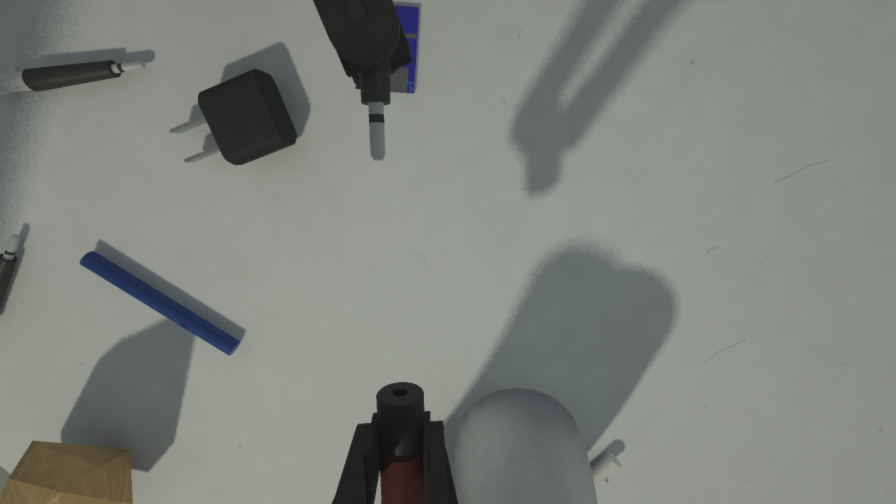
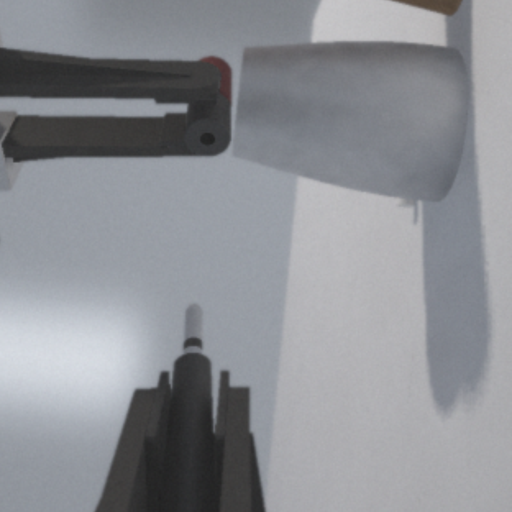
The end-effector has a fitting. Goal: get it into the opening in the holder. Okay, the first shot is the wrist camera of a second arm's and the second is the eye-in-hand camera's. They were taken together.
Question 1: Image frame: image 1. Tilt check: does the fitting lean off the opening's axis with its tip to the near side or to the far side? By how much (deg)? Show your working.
If it were straight, the fitting would be seen about 92° from end-on
It's seen about 93° from end-on
Its rear end leans 93 - 92 = 1° to the far side, so its tip points to the near side
Final answer: near side, 1 deg

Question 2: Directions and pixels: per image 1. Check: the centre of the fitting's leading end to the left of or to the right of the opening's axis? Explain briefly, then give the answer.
Tip at (378, 160), opening at (400, 392)
Gap along the axis ≈ 60.0 mm
Pushed straight in, it lands at (388, 393)
Its miss has a component of 11.3 px left
Scale that way ≈ 3.83 px/mm
Offset = 11.3 / 3.83 = 3.0 mm
Final answer: left
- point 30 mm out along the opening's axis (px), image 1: (395, 282)
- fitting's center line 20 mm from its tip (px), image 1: (374, 72)
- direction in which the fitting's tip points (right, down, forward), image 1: [0.02, 0.99, 0.15]
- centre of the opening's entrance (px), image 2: (207, 139)
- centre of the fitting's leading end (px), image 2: (194, 307)
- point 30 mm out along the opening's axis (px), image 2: (202, 214)
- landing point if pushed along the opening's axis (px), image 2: (206, 129)

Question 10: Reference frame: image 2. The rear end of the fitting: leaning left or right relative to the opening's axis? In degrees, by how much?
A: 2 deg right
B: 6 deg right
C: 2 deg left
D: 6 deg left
A
